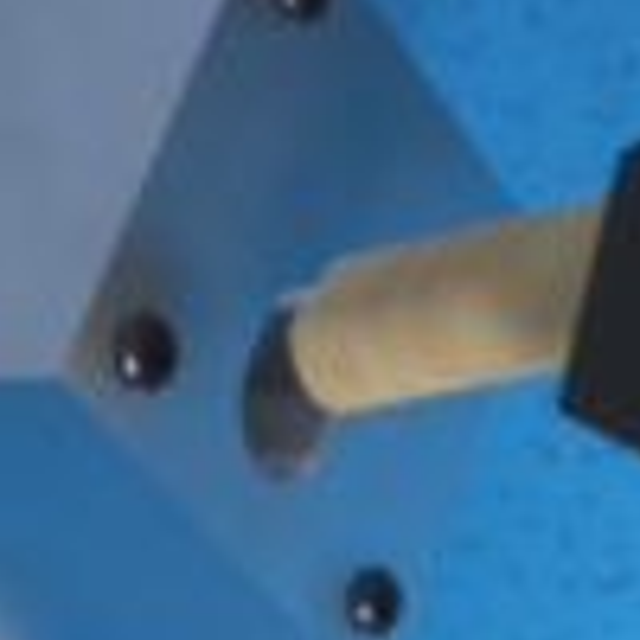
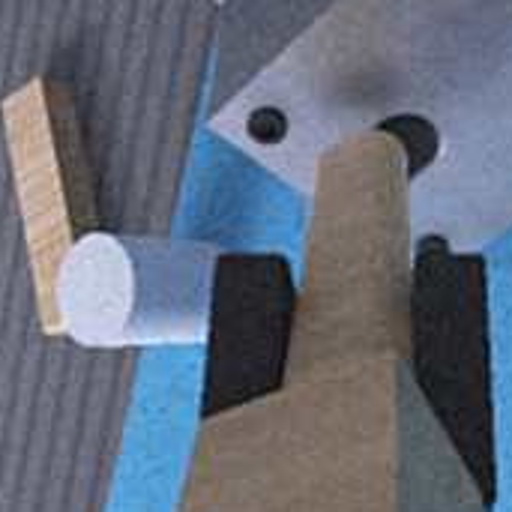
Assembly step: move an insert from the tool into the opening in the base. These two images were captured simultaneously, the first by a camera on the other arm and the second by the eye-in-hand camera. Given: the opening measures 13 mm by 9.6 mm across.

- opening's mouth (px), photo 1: [295, 386]
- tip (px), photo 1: [346, 333]
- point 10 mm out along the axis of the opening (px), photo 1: [417, 387]
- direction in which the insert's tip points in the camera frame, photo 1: [-0.70, 0.08, 0.71]
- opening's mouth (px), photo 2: [395, 154]
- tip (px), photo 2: [361, 165]
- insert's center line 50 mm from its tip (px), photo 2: [344, 462]
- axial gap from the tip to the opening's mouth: 8.2 mm
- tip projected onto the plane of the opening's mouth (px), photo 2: [358, 127]
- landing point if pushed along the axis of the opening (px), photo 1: [245, 334]

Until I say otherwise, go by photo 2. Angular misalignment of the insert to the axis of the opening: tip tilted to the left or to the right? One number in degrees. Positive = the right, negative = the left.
3

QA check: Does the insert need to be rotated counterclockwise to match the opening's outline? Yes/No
Yes

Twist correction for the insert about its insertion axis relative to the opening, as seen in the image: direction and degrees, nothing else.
counterclockwise 19°

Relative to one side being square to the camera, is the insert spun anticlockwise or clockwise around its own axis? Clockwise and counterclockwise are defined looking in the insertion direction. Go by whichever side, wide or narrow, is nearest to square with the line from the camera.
anticlockwise

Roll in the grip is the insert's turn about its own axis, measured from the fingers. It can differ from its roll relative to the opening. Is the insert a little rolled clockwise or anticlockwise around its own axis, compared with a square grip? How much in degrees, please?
anticlockwise, 25°

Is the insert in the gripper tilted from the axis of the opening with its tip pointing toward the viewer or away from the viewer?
away

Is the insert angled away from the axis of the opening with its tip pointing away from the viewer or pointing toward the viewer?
away

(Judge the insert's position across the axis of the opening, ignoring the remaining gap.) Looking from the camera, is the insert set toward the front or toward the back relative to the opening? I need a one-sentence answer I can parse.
It is set toward the front.

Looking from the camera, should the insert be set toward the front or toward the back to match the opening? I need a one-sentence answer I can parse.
It should be set toward the back.
